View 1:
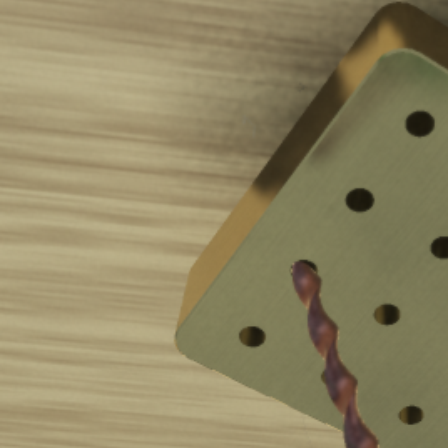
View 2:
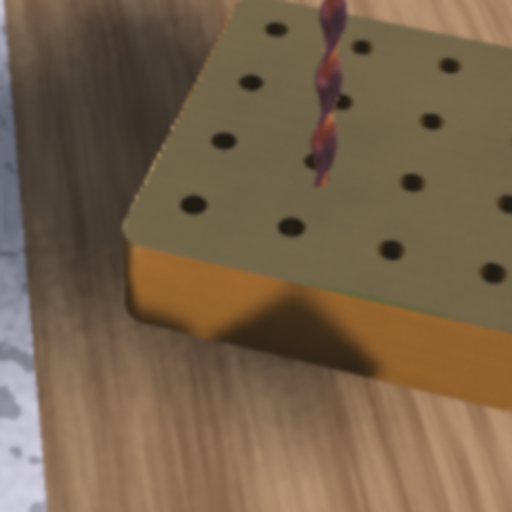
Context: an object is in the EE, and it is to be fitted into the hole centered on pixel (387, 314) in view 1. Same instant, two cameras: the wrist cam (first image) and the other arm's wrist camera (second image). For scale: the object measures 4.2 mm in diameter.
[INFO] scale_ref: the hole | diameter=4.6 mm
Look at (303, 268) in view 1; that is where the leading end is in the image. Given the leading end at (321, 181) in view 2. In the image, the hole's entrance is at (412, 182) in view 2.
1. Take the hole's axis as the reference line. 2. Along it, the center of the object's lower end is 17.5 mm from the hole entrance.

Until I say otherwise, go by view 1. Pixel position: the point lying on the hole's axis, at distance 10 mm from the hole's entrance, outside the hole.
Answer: (388, 352)

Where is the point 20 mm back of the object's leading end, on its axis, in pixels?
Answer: (335, 363)

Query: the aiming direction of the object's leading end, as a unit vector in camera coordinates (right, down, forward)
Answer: [-0.29, -0.58, 0.76]

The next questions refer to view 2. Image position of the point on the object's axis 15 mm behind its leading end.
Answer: (327, 91)

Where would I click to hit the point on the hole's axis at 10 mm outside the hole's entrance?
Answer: (418, 138)

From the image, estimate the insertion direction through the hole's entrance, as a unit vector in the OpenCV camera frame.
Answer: [-0.06, 0.75, 0.66]

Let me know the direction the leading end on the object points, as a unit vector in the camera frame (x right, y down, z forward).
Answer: [-0.06, 0.90, 0.43]

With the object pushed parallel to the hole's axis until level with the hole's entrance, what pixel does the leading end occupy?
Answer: (314, 261)

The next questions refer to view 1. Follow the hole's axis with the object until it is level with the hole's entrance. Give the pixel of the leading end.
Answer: (308, 205)

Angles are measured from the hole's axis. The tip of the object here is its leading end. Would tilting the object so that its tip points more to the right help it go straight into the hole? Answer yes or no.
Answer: yes

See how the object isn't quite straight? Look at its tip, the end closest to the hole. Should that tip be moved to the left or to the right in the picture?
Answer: Right

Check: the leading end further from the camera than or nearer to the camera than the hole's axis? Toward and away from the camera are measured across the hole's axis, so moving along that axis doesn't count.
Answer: Nearer

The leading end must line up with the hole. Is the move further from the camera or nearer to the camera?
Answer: Further

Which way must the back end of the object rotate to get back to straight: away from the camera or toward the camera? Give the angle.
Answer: Toward the camera, 5°
